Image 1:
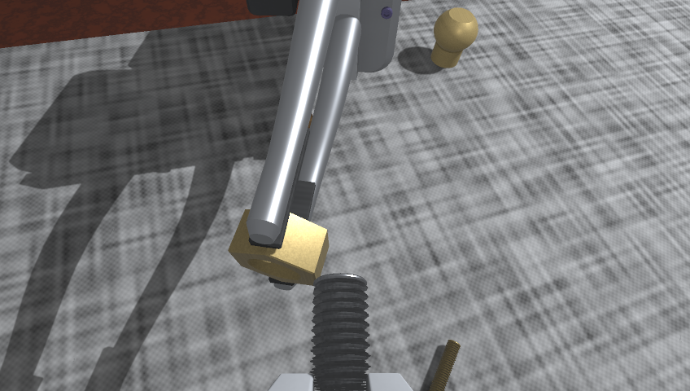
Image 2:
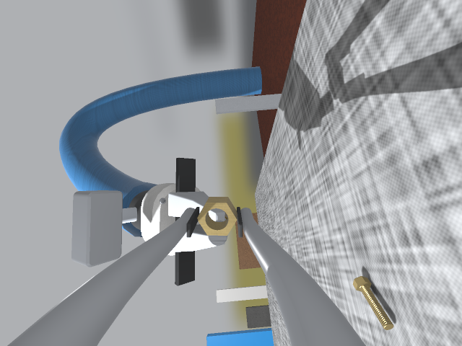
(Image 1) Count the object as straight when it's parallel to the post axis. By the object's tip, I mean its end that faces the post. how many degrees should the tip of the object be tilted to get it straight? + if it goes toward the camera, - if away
+6°

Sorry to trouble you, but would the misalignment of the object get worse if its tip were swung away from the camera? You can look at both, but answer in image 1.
Yes

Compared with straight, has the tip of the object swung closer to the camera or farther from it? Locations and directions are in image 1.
farther

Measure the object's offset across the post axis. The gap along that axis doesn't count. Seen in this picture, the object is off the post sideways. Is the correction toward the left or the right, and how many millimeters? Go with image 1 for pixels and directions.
Toward the right, 14.6 mm

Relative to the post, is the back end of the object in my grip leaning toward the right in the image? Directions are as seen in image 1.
Yes

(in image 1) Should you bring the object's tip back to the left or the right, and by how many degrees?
The right, 15°

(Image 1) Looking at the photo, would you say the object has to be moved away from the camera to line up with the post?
No
